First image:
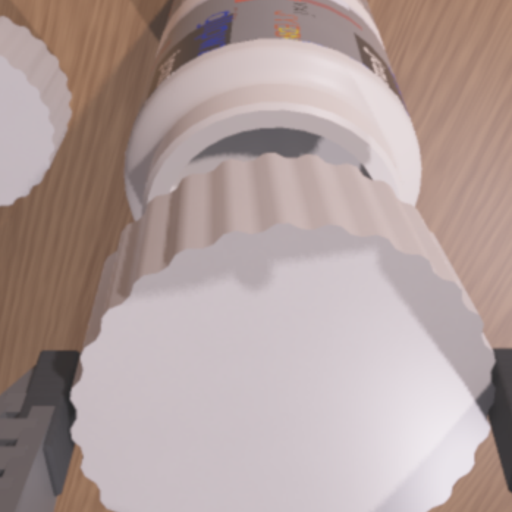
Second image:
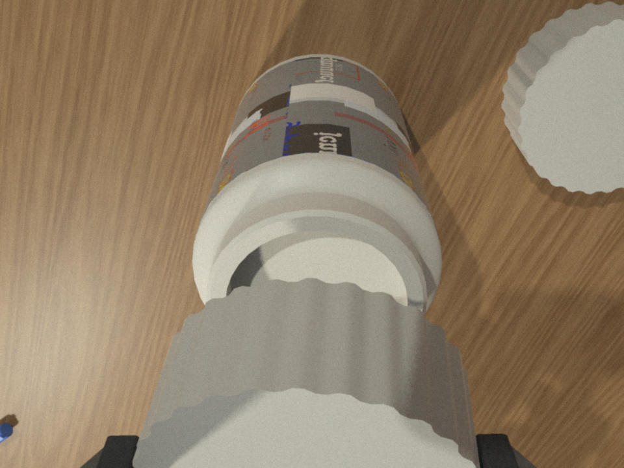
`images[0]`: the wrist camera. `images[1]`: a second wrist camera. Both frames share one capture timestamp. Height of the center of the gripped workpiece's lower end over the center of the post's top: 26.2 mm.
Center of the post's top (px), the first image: (274, 222)
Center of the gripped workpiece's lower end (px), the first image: (276, 317)
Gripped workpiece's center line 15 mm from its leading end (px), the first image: (283, 375)
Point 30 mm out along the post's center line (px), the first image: (276, 330)
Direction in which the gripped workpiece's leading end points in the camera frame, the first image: [-0.10, -0.33, 0.94]
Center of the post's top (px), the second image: (316, 308)
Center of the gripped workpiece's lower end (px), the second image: (315, 386)
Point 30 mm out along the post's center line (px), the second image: (314, 402)
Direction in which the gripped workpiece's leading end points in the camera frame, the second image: [0.08, -0.63, 0.77]
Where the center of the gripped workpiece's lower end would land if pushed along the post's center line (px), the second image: (316, 305)
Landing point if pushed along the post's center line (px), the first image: (274, 225)

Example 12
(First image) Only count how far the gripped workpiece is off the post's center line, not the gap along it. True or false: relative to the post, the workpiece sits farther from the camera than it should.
True

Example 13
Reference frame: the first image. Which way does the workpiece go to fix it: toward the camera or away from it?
Toward the camera, 0.7 mm.

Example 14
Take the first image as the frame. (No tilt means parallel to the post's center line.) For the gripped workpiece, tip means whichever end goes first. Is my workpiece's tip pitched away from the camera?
Yes.

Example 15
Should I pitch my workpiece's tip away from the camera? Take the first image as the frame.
No.

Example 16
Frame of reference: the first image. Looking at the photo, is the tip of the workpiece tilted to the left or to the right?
To the left.
